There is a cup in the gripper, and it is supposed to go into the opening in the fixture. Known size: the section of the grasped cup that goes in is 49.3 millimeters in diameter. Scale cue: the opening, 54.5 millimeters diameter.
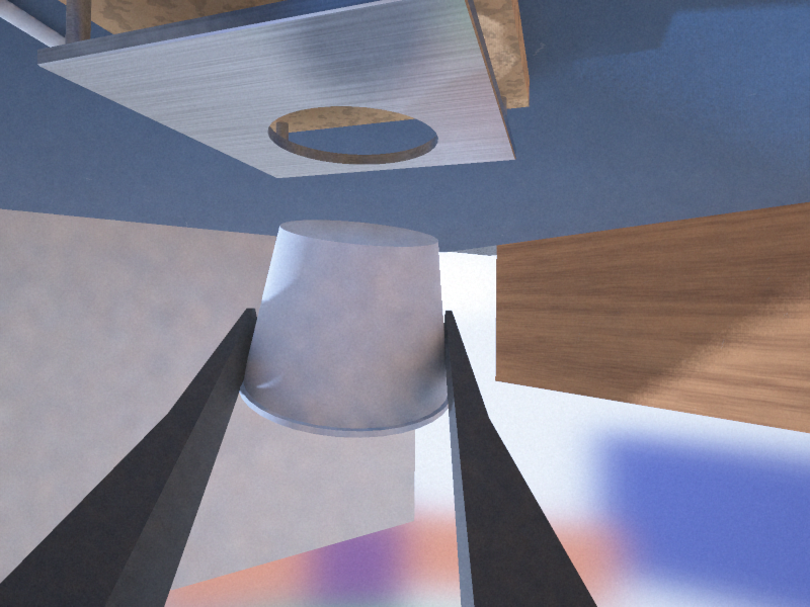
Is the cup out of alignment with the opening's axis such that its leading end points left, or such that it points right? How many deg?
4° right
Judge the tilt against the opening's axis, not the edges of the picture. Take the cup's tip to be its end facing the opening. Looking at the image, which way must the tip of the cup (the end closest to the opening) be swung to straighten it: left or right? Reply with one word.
left
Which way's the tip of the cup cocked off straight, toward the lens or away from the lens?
Toward
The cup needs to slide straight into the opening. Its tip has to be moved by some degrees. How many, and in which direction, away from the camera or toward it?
17 degrees, away from the camera.
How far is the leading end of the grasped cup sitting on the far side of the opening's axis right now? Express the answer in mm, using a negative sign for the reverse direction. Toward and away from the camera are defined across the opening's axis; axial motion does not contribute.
-5
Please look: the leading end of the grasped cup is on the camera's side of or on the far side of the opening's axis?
Camera's side
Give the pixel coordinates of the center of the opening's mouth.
(354, 140)
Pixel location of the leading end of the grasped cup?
(360, 231)
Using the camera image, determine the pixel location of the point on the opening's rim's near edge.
(354, 106)
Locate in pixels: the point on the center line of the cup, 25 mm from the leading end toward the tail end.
(354, 307)
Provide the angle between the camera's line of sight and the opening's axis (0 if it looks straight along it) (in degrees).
71
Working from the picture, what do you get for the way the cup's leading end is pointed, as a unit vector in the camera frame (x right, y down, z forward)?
[0.11, -0.96, -0.27]
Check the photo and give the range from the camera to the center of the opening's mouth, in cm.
17.3 cm
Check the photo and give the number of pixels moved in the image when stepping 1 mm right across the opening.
3.1
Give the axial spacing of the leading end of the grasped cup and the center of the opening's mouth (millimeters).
31
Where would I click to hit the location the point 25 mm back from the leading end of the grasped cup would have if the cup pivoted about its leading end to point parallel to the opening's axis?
(359, 311)
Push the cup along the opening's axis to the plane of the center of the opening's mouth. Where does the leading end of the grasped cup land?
(361, 134)
